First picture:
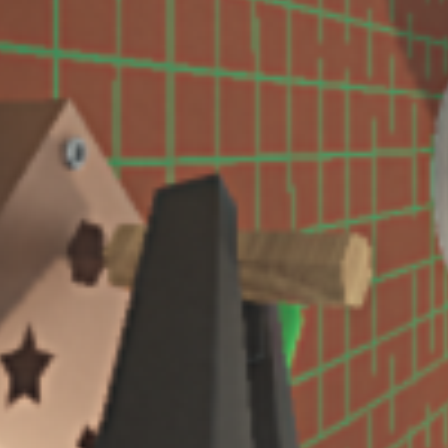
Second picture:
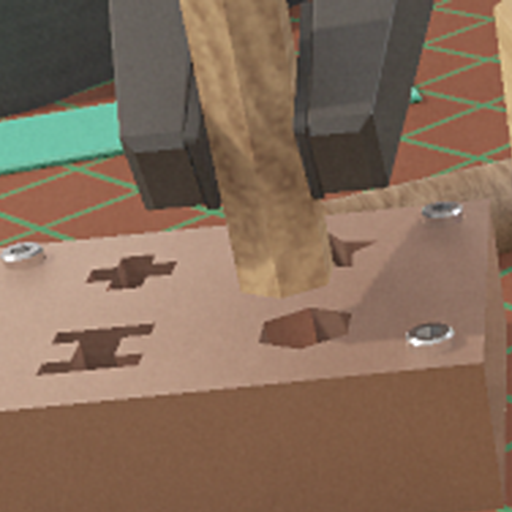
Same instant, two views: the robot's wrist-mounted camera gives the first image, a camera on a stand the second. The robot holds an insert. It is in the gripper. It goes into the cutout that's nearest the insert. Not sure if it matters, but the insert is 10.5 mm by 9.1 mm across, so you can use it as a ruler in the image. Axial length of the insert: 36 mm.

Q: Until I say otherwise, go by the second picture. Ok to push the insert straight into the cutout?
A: No. Move the insert 0.8 mm right. Then guide it straight in.
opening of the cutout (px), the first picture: (88, 254)
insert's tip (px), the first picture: (123, 257)
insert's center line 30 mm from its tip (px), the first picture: (312, 269)
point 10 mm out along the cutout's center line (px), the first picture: (145, 258)
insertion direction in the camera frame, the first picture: [-0.86, 0.09, 0.51]
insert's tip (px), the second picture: (287, 279)
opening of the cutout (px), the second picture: (305, 327)
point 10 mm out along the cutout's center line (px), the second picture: (287, 238)
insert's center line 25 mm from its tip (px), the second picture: (240, 36)
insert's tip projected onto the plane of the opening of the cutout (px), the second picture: (298, 330)
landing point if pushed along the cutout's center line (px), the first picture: (91, 255)
